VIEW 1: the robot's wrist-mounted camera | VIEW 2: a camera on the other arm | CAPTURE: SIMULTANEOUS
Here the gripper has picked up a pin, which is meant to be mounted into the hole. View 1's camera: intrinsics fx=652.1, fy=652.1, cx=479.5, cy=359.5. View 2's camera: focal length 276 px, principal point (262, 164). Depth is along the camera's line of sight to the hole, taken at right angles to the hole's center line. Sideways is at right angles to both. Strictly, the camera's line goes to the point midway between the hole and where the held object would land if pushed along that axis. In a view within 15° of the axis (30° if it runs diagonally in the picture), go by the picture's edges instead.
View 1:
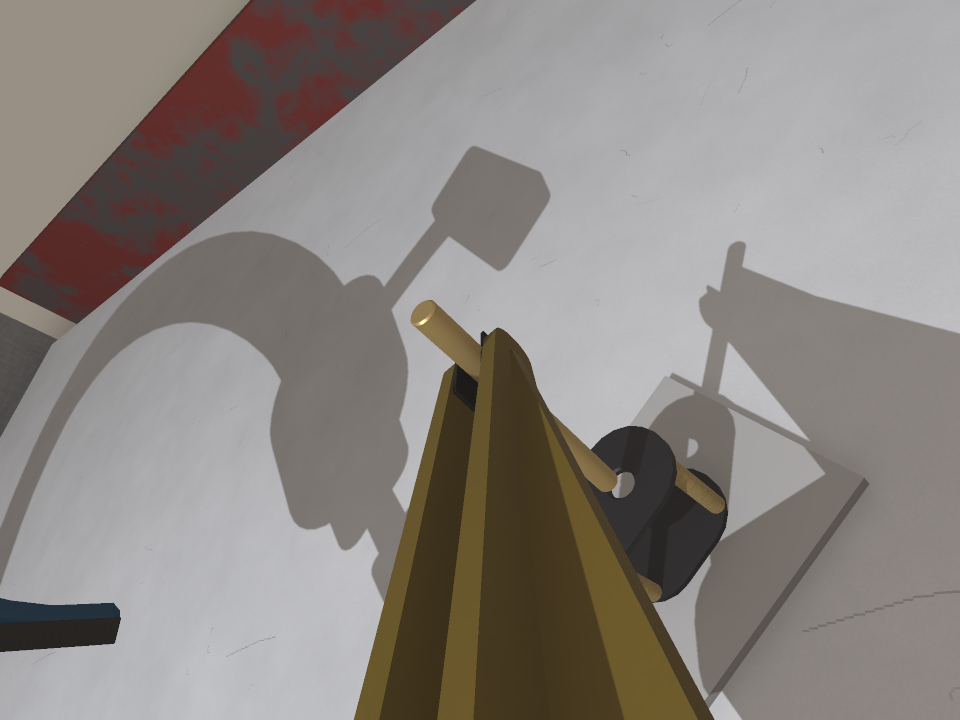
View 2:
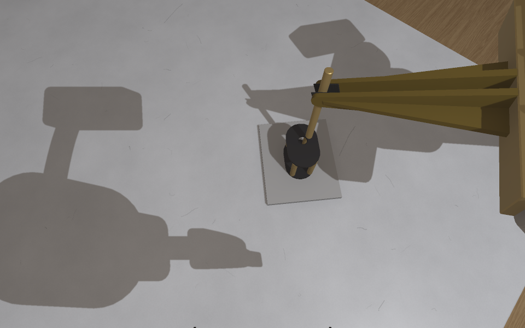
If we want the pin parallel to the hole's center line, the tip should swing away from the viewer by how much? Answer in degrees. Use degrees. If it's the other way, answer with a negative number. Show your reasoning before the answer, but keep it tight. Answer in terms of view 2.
If it were straight, the pin would be seen about 28° from end-on
It's seen about 34° from end-on
Its rear end leans 34 - 28 = 6° away from the viewer, so its tip points toward the viewer
=> 6
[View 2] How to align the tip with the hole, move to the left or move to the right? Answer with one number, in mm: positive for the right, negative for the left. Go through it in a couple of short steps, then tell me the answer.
Tip at (308, 136), hole at (302, 139)
Gap along the axis ≈ 8.9 mm
Pushed straight in, it lands at (307, 140)
Its miss has a component of 4.6 px to the right
Scale that way ≈ 1.18 px/mm
Offset = 4.6 / 1.18 = 3.9 mm
=> -3.9
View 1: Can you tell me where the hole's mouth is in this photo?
(620, 483)
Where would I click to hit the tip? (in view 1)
(607, 481)
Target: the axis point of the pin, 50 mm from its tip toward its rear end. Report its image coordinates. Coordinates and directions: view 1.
(492, 376)
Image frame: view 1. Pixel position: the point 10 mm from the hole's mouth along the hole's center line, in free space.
(599, 468)
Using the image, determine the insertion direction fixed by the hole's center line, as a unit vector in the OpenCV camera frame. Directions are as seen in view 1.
[0.64, 0.47, 0.60]
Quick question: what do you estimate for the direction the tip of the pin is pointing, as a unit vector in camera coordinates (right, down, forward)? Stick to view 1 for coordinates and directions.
[0.57, 0.53, 0.63]
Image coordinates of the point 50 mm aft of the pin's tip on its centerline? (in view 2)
(321, 95)
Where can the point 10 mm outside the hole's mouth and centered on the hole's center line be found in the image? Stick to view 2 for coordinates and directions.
(304, 134)
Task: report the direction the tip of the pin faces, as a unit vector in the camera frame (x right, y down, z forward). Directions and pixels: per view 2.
[-0.02, 0.45, 0.89]
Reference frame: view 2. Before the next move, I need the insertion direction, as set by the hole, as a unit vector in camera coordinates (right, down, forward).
[0.01, 0.36, 0.93]
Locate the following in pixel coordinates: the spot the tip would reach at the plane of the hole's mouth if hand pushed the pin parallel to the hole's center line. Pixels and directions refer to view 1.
(626, 494)
